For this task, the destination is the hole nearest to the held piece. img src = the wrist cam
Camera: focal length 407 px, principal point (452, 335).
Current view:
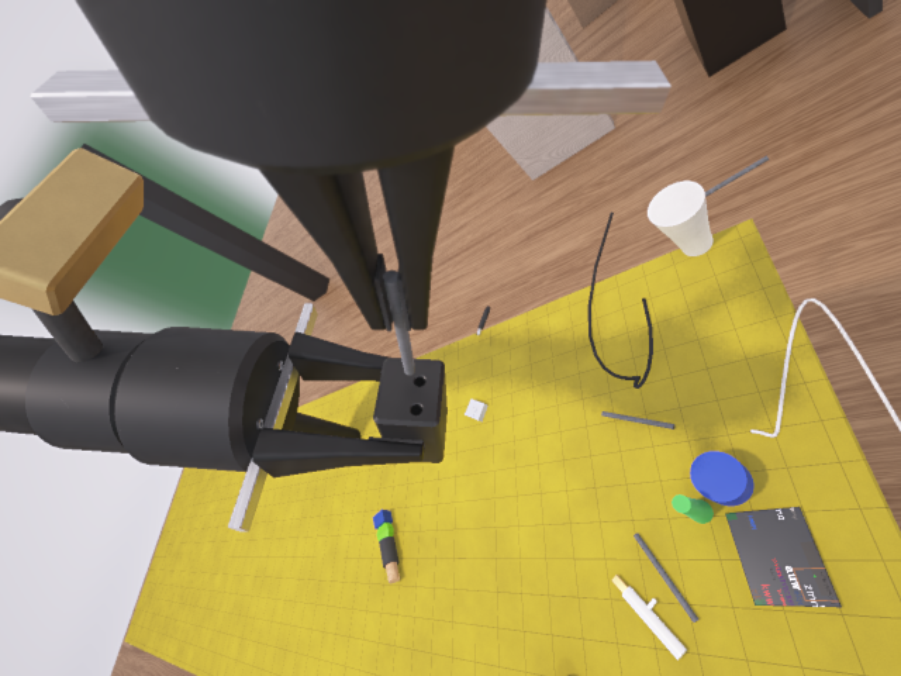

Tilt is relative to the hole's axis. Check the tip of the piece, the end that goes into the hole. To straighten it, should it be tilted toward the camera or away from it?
Toward the camera
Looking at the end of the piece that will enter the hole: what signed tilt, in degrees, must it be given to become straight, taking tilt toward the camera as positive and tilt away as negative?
5°
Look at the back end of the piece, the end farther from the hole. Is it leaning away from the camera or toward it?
Toward it
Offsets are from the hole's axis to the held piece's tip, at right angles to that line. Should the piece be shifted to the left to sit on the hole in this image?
No
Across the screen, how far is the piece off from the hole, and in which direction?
3.8 mm to the left
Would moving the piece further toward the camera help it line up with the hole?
Yes
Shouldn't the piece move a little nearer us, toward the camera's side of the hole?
Yes
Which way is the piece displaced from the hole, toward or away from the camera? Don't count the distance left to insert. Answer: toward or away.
away
